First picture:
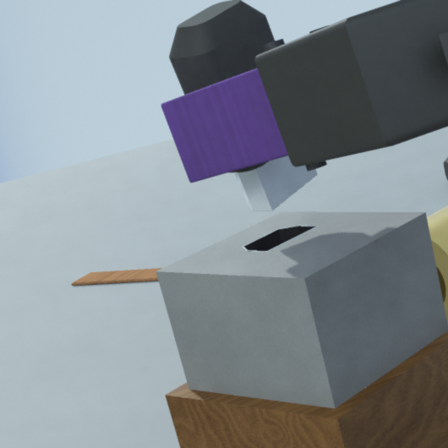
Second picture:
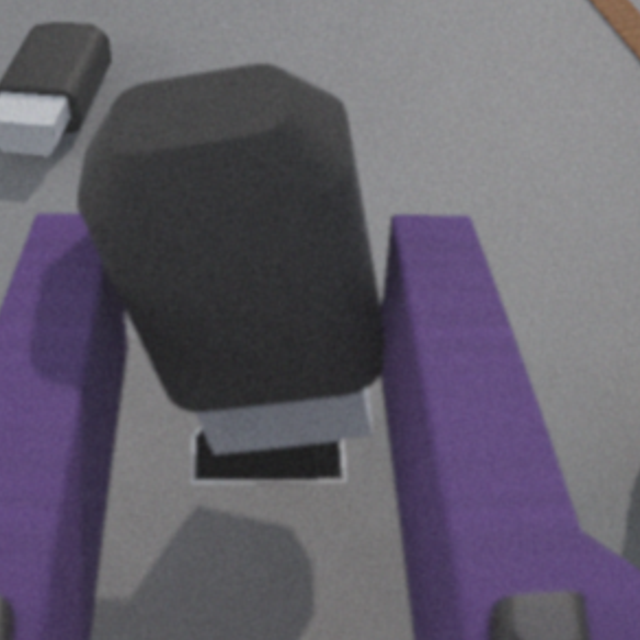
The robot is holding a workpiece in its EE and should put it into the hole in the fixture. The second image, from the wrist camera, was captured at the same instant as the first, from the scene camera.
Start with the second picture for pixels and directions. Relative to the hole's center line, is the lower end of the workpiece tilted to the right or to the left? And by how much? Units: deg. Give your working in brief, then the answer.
Lower end at (291, 408)
50 mm back along its center line: (199, 113)
If it were straight, that would be at (301, 104)
The difference has a component of 102.5 px to the left
At about 10.77 px/mm, that's 102.5 / 10.77 = 9.5 mm
Its rear end leans asin(9.5 / 50) = 11° that way, so its lower end points to the right
Final answer: right, 11 deg
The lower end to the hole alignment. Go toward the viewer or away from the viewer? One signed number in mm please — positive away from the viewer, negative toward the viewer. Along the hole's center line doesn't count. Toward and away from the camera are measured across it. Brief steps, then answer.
The second picture: lower end at (291, 408), hole at (267, 443)
The first picture: lower end at (279, 192), hole at (276, 238)
Let g be the gap along the axis, d the offset away from the second picture's camera, and s the offset to the right in the second picture
s ≈ 3.2 mm
In the second picture it looks 4.6 mm out along the axis: 0.53 g + 0.85 d - 0.02 s = 4.6
In the first picture it looks 11.7 mm out along the axis: 0.97 g + 0.18 d + 0.17 s = 11.7
Solving: g = 11.9 mm, d = -1.9 mm
Final answer: +1.9
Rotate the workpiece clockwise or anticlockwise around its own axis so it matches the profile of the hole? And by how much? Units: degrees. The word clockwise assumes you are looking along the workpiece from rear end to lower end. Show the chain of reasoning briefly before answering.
Across its lower end, its midline runs from (215, 416) to (369, 399)
Matched to the hole, that would run from (215, 416) to (369, 399)
So it's rolled about 0°
Final answer: 0 deg
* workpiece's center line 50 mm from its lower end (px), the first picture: (210, 16)
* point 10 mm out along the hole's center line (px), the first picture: (268, 203)
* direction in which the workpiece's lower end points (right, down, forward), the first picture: [0.29, 0.83, 0.47]
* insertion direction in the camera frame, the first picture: [0.18, 0.92, 0.34]
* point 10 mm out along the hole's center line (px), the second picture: (267, 404)
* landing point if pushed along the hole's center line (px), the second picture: (290, 455)
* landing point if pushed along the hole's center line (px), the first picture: (289, 234)
